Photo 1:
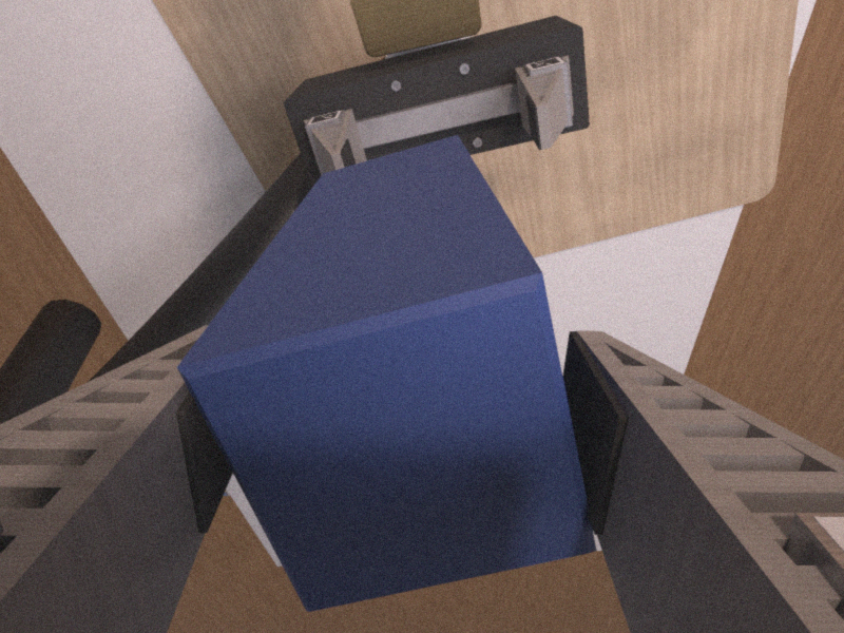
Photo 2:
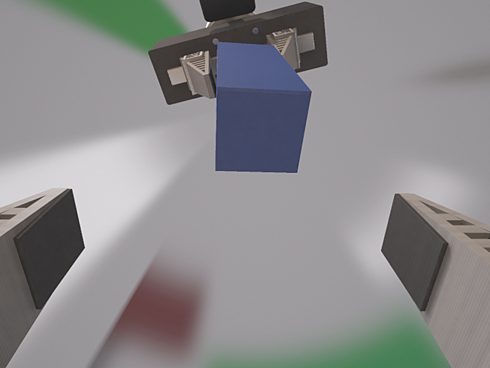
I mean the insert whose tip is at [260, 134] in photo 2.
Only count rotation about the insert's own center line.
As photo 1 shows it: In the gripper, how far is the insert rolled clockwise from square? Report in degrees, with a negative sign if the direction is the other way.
-16.9
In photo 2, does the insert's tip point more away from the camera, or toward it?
toward
